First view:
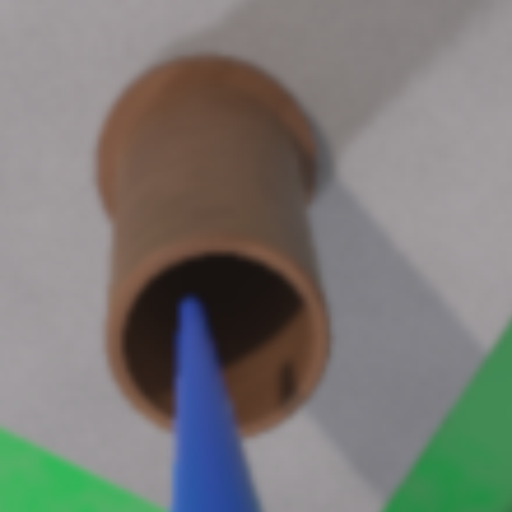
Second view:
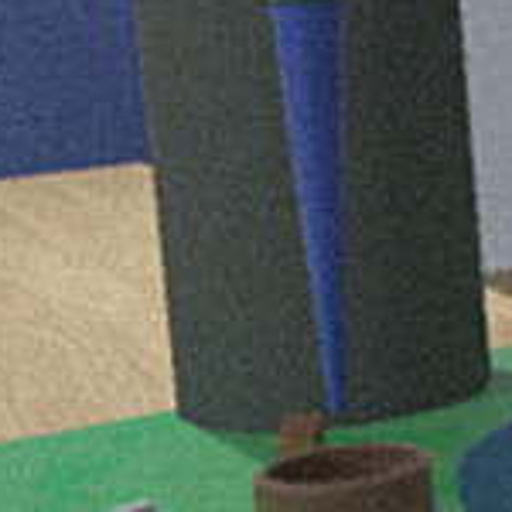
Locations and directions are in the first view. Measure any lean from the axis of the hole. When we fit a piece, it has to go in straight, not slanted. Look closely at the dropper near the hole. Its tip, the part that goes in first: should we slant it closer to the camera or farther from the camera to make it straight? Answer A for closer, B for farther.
B

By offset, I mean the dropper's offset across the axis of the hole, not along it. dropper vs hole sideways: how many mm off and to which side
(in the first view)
2 mm, left

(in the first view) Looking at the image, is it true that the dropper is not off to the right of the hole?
Yes

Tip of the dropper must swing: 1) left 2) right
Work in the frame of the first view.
2

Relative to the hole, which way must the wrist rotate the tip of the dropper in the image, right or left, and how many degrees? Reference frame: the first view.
Right, 1.9 degrees

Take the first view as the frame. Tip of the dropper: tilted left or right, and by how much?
Left by 1.9°

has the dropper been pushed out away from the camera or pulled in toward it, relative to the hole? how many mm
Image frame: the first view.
pulled in toward the camera, 5 mm

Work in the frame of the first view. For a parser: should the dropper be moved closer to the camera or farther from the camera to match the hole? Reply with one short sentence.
It should be moved farther from the camera.
